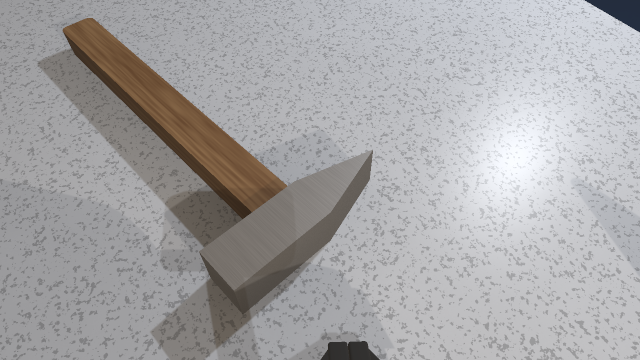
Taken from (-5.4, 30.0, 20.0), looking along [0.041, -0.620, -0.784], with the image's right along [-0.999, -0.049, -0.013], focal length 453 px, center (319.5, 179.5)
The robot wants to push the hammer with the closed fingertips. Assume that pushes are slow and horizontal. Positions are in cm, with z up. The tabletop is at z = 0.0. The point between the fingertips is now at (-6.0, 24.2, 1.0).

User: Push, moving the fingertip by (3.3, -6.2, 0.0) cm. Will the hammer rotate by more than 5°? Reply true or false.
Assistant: false
